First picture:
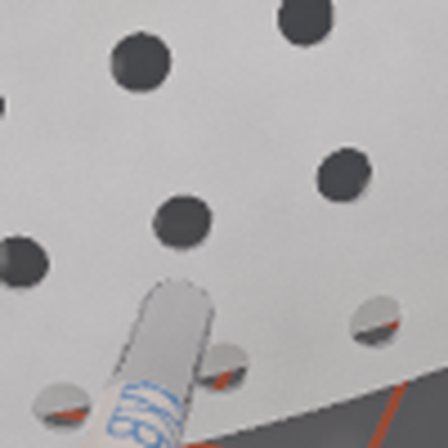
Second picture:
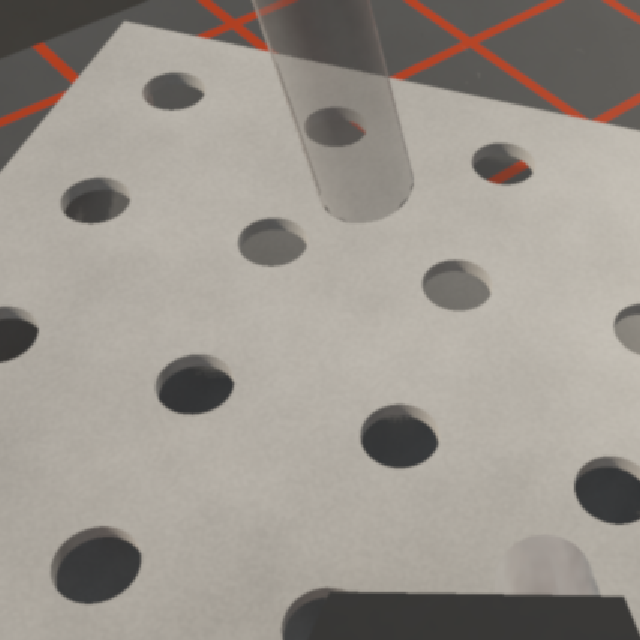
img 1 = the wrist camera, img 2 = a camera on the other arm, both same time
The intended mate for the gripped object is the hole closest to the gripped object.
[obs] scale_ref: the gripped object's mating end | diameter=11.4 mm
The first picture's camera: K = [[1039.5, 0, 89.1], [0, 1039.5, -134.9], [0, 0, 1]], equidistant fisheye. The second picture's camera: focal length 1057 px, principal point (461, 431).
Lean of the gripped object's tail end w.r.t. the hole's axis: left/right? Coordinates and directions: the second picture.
left
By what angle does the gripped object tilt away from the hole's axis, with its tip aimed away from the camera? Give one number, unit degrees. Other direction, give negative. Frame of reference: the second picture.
-4
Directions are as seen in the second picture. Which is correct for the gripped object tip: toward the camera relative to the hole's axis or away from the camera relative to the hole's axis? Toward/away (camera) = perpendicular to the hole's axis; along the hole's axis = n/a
away
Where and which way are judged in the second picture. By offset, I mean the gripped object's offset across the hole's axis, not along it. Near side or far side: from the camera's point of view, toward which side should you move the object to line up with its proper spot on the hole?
Near side
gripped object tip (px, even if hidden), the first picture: (178, 310)
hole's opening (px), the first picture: (183, 223)
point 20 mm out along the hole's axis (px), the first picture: (193, 256)
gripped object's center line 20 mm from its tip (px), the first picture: (157, 370)
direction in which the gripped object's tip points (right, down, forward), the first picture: [0.22, -0.02, 0.98]
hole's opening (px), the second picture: (399, 435)
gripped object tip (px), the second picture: (368, 195)
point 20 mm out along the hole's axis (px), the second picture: (401, 349)
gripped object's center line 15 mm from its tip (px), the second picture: (336, 84)
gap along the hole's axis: 45.1 mm
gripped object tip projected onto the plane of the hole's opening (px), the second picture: (373, 422)
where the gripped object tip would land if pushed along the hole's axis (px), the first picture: (159, 225)
